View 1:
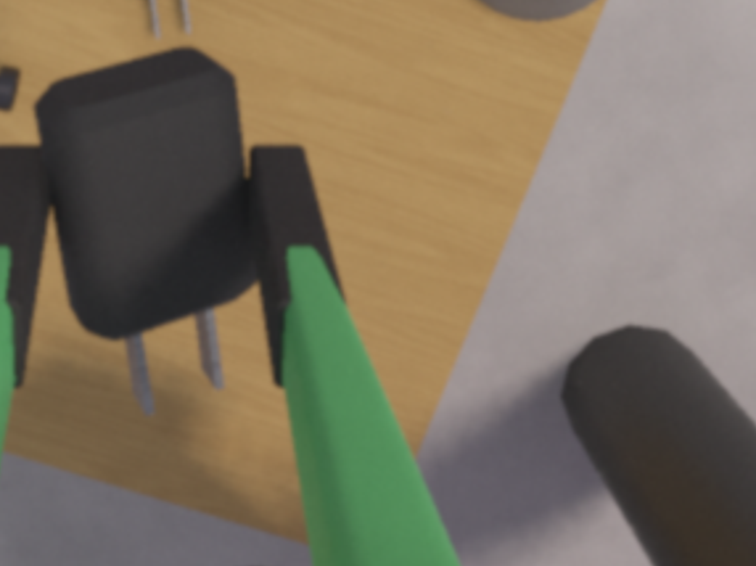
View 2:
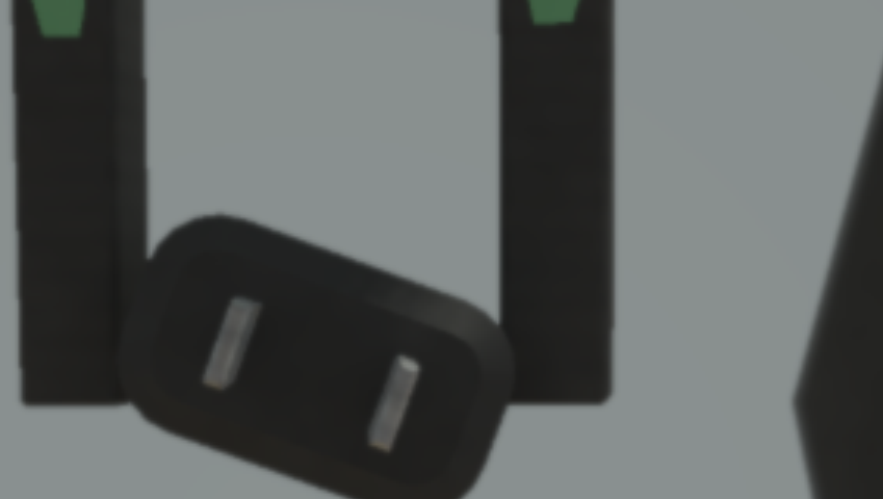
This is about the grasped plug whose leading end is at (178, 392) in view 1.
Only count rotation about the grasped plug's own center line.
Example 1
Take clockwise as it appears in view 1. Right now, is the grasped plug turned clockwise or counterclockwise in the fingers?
Counterclockwise
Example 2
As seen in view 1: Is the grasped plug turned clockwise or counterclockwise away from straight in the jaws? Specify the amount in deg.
Counterclockwise, 20.8 degrees
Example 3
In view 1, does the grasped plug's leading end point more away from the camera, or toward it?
Away
